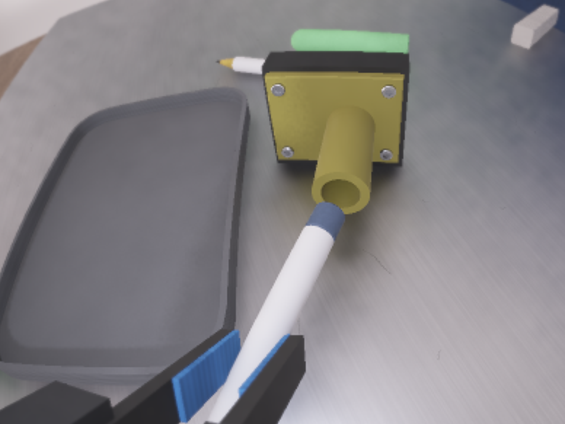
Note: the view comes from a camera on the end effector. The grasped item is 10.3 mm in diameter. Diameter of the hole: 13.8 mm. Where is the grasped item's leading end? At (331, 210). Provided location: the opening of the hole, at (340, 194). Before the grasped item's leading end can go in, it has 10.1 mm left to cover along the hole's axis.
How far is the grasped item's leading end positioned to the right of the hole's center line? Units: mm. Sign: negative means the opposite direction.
-2.1
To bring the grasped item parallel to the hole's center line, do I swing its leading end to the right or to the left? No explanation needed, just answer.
Left
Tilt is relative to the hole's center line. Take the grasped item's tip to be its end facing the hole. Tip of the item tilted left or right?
Right
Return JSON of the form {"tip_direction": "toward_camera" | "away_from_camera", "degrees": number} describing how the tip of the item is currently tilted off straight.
{"tip_direction": "toward_camera", "degrees": 8}
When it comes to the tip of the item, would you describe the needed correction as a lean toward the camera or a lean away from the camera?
Away
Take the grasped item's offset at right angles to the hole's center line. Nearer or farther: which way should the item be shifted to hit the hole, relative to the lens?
Farther
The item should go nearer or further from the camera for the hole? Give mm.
Further, 2.2 mm.
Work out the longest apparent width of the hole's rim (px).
40 px
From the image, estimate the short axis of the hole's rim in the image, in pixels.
28 px
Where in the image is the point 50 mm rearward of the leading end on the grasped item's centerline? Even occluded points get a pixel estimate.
(261, 351)
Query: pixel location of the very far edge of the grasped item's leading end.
(331, 218)
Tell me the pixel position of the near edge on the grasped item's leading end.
(332, 203)
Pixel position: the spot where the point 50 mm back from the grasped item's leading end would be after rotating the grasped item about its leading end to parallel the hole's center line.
(311, 358)
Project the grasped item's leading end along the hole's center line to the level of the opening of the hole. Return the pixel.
(335, 188)
